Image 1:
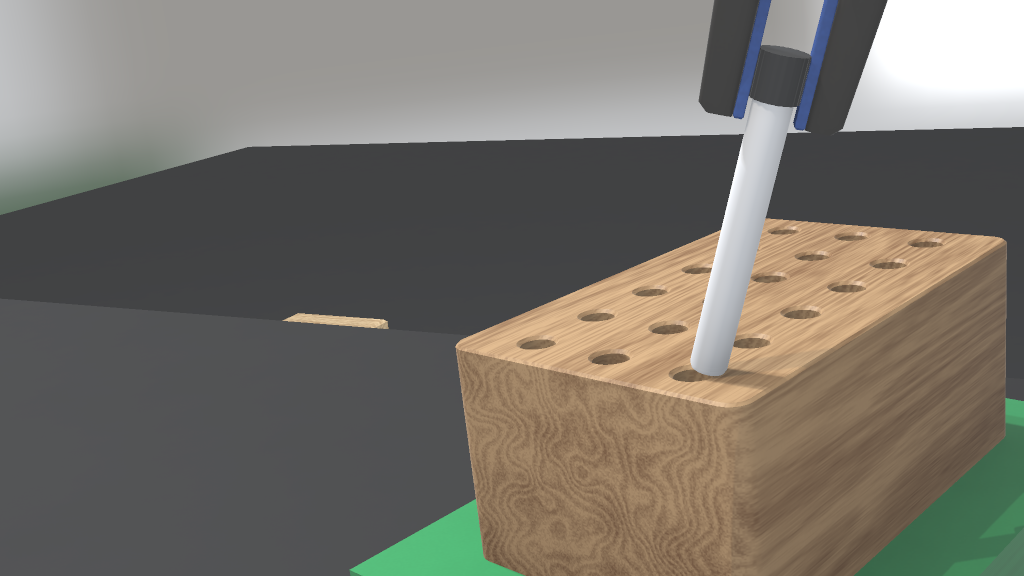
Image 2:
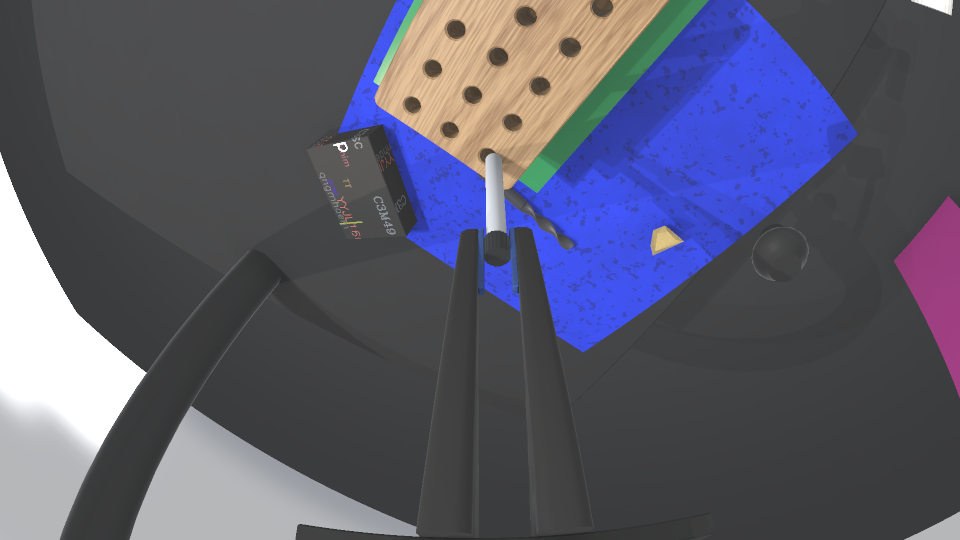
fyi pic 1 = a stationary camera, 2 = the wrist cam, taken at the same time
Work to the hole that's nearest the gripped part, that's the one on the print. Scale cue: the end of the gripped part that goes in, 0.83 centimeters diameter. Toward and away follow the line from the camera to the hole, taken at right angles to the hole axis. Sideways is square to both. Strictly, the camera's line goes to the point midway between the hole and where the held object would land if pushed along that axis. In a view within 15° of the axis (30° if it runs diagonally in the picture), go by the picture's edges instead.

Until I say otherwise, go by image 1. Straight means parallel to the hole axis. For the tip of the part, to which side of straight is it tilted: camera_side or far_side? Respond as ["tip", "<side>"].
["tip", "far_side"]
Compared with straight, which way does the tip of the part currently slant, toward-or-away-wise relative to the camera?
Away from the camera
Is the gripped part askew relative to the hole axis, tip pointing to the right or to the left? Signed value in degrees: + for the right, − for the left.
-16
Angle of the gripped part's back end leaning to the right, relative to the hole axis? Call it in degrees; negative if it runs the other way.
+16
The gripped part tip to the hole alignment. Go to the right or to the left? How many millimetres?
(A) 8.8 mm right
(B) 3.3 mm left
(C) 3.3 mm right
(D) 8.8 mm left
B
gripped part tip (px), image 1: [707, 367]
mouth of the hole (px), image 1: [693, 372]
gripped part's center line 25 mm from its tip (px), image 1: [733, 265]
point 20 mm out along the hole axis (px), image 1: [686, 287]
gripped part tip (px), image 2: [493, 159]
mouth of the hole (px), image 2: [487, 157]
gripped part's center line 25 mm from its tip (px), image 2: [494, 187]
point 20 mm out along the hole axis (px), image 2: [476, 174]
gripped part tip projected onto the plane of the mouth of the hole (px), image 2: [494, 158]
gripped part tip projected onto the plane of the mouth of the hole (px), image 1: [708, 372]
